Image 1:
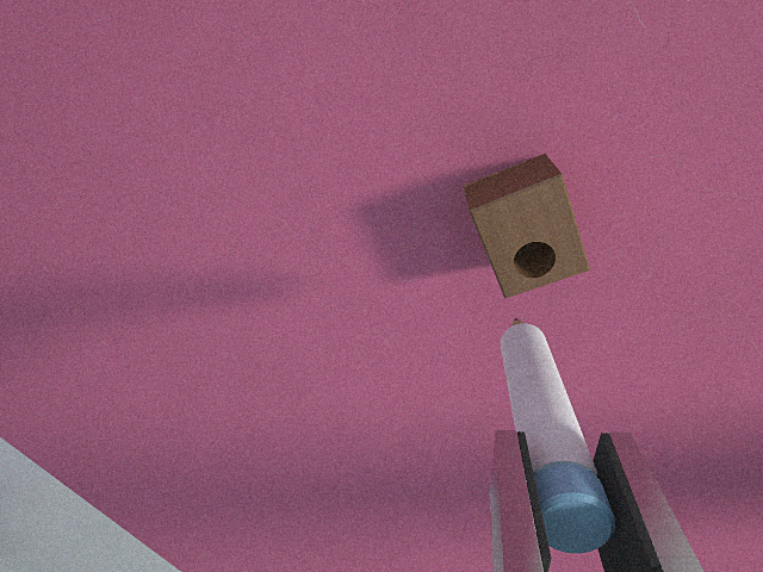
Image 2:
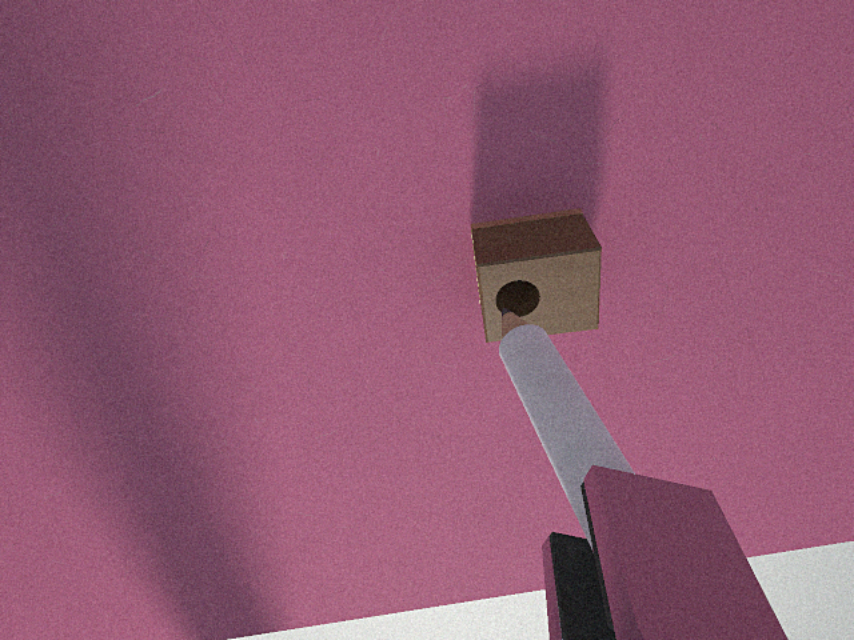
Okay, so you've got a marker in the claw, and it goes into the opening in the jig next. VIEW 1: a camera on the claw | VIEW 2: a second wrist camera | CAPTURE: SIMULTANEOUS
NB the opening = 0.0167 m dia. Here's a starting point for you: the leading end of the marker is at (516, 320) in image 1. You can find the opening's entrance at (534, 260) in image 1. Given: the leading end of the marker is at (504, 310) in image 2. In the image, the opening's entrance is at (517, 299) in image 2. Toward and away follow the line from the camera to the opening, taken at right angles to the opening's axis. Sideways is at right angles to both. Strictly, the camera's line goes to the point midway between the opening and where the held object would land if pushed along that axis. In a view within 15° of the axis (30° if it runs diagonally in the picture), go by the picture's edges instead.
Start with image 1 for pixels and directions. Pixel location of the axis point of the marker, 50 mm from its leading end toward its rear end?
(537, 394)
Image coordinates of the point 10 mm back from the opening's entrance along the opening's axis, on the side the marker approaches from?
(539, 271)
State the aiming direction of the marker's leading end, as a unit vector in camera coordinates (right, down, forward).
[0.16, -0.34, 0.93]
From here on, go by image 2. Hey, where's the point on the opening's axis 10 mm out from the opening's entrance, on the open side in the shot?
(521, 314)
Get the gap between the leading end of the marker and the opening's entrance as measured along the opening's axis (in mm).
26.2 mm
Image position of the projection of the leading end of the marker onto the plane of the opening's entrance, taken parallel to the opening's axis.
(495, 269)
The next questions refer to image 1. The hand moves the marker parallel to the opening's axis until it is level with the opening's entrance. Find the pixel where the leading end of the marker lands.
(506, 285)
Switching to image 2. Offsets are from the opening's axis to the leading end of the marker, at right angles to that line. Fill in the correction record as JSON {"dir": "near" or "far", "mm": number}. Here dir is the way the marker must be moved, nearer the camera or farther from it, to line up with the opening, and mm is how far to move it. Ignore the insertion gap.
{"dir": "far", "mm": 14.9}
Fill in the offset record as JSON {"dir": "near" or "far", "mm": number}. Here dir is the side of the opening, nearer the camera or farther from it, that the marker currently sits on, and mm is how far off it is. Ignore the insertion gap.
{"dir": "near", "mm": 14.9}
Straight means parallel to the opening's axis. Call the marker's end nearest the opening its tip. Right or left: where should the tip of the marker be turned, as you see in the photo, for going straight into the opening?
right
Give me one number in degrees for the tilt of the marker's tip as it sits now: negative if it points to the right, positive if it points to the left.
+10.4°
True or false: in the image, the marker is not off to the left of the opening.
False
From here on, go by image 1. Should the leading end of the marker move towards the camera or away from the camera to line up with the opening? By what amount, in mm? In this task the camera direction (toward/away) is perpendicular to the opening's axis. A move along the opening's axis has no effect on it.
Towards, 7.2 mm
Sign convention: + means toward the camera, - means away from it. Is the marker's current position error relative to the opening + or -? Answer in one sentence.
The error is -.
